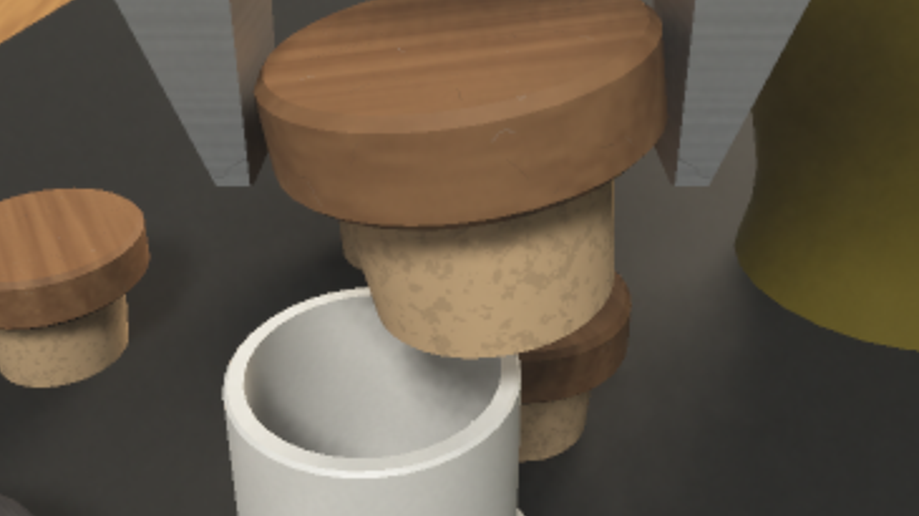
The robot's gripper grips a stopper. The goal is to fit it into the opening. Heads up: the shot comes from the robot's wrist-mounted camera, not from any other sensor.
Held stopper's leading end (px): (493, 281)
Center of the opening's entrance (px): (373, 366)
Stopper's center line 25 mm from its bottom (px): (455, 43)
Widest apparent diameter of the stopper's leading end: 239 px
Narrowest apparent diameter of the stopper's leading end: 134 px
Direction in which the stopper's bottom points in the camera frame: [0.15, 0.90, 0.41]
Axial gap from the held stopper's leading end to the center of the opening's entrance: 10.6 mm
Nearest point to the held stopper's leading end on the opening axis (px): (369, 279)
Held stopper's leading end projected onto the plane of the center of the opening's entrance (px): (492, 369)
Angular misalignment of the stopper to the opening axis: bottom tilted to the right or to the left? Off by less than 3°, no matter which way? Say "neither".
Right
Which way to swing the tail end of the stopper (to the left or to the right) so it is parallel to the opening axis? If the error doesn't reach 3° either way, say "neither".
Right
